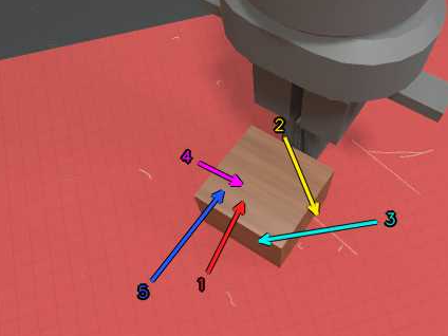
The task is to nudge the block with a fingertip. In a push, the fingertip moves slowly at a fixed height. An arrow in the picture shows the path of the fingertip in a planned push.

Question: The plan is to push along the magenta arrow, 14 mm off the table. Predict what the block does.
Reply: It slides along with almost no turn.

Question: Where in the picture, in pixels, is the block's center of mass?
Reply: [265, 197]

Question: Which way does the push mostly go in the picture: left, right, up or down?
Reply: right
